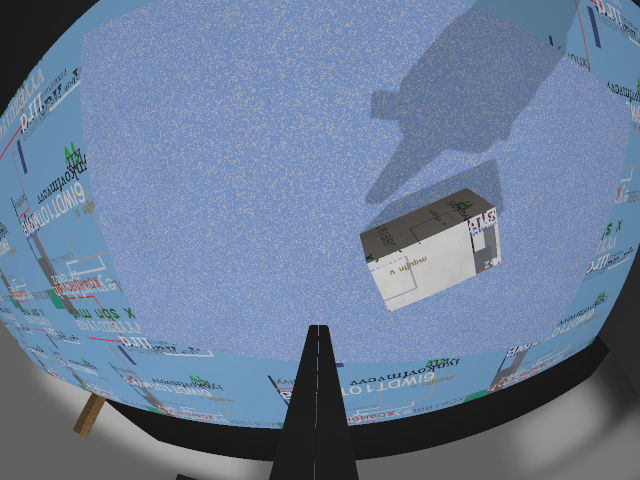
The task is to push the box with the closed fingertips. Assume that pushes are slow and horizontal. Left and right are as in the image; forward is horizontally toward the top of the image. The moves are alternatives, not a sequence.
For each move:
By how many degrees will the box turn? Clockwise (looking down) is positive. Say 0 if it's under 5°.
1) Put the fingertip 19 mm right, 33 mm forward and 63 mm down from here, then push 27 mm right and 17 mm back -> -15
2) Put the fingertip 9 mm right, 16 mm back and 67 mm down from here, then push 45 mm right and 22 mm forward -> 0
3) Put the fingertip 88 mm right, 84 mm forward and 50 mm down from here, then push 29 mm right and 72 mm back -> 44
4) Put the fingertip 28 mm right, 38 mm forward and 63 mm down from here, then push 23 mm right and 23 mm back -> -18
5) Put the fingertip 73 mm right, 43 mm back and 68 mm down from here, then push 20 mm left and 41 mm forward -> 18
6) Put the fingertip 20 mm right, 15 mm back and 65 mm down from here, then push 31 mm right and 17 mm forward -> 0
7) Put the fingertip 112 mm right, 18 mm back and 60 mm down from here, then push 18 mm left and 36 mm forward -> -10
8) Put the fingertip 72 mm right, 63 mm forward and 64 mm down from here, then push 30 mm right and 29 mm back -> 27
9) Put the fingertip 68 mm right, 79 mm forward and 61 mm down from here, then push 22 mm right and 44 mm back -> 18
